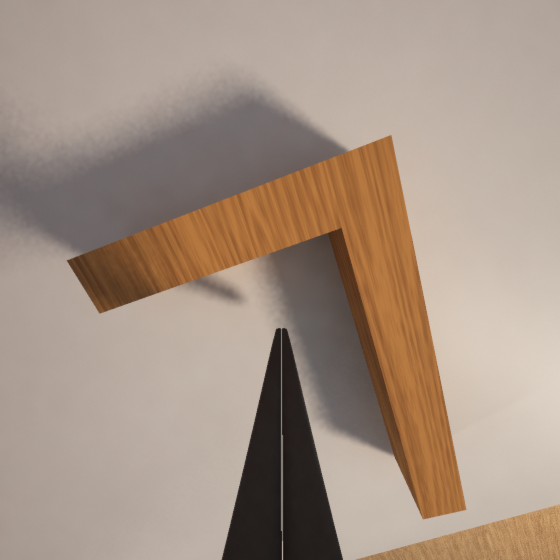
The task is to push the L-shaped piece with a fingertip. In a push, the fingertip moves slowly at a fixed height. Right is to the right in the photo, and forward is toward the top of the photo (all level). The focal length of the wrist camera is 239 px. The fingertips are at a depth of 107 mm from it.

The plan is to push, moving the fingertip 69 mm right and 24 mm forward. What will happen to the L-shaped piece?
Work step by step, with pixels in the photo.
The push goes from [281, 333] to [446, 282].
In the photo, it goes mostly right.
The center of mass is at [336, 316].
The push's line passes through the center of mass.
Pushing right, through the center of mass, slides it with almost no turn.
Answer: It slides along with almost no turn.
